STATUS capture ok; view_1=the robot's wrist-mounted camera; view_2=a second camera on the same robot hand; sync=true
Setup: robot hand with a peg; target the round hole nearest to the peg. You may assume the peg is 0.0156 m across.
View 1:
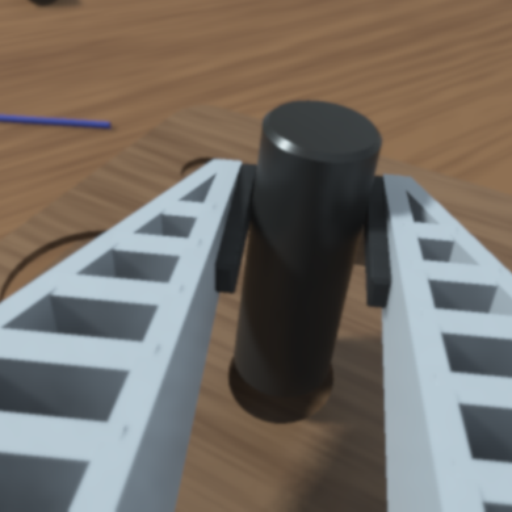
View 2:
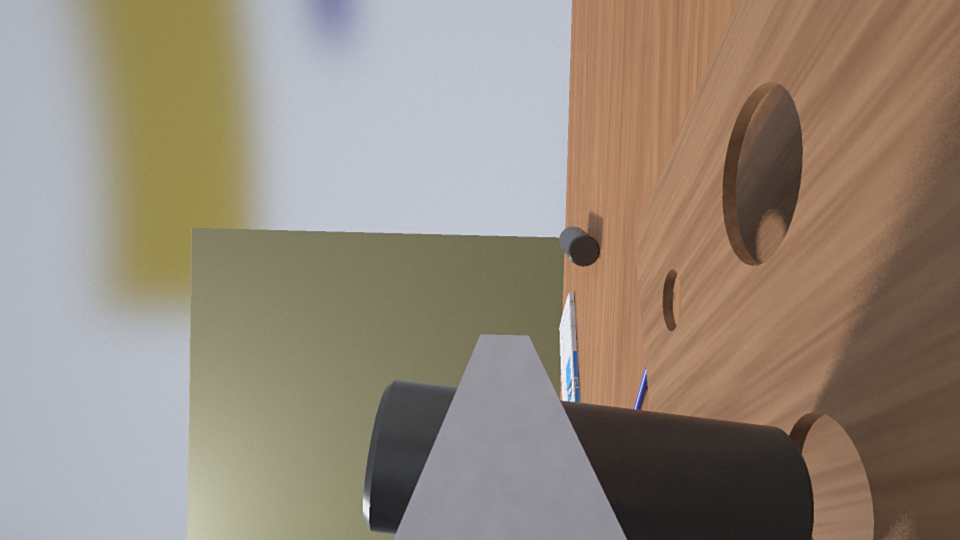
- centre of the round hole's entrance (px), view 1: (281, 373)
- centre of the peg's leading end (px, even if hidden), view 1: (281, 357)
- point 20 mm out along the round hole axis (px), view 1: (287, 287)
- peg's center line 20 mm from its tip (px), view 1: (298, 262)
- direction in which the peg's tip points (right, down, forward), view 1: [-0.14, 0.88, 0.45]
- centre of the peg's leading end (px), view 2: (778, 501)
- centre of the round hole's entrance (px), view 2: (822, 495)
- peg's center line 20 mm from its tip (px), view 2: (591, 478)
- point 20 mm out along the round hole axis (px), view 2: (635, 490)
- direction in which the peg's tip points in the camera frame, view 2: [0.99, 0.12, 0.00]
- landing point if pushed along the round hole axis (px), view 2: (825, 503)
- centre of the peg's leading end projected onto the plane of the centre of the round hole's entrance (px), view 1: (280, 377)
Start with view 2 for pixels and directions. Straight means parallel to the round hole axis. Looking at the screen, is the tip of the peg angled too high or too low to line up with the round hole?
Too low
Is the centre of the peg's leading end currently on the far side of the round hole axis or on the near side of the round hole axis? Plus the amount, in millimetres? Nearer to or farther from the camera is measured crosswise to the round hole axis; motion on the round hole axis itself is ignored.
0.4 mm to the near side
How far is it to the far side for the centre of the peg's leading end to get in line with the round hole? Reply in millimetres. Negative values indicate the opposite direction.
+0.4
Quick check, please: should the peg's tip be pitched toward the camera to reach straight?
Yes
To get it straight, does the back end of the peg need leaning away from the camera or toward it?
Away from the camera
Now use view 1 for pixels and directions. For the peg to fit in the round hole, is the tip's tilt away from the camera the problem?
No
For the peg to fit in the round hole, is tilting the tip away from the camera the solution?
Yes
